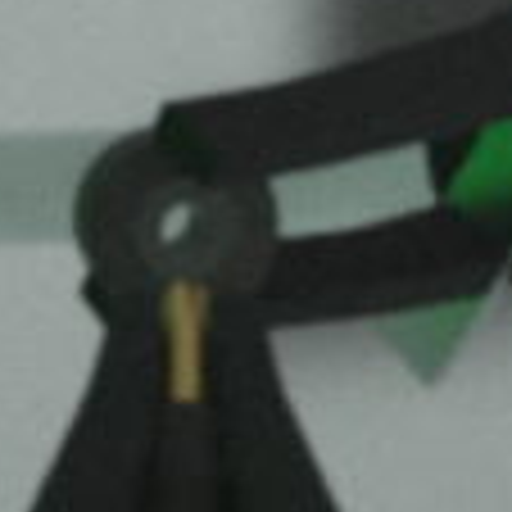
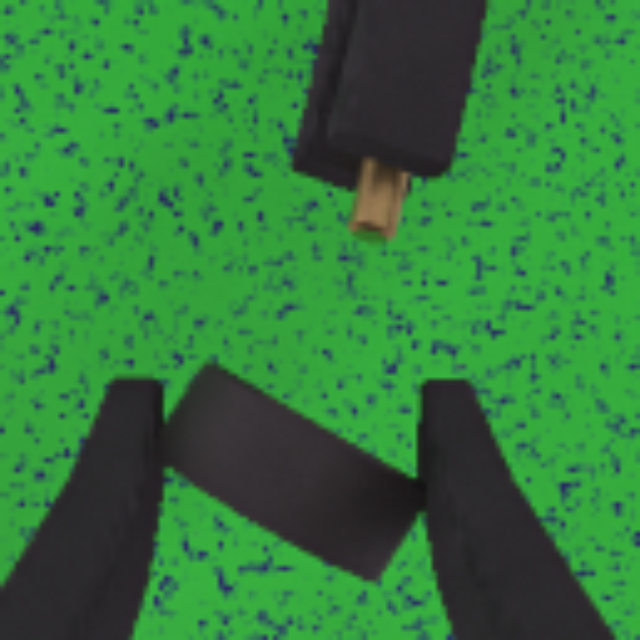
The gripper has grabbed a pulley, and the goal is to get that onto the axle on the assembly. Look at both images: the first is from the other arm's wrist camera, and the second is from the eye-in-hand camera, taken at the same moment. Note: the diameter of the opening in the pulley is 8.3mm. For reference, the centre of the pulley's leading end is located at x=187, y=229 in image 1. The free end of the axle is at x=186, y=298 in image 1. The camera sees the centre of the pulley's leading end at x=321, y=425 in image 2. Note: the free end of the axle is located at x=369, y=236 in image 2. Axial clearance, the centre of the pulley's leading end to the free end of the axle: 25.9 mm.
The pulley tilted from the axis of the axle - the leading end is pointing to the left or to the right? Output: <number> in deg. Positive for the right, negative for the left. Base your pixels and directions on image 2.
19
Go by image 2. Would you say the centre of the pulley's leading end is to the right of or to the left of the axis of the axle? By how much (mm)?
0.7 mm left
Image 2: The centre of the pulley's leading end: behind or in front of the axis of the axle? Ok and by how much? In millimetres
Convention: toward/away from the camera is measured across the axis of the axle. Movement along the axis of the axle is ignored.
0.3 mm in front
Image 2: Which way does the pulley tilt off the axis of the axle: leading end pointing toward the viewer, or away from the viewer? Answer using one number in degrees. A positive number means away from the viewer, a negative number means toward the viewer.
-11
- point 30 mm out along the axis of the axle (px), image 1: x=187, y=215
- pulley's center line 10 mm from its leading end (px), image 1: x=170, y=219
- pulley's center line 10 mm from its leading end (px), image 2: x=277, y=492
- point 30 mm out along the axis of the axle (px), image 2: x=318, y=458
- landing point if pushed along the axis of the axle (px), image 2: x=365, y=235
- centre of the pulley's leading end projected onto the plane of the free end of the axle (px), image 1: x=186, y=303
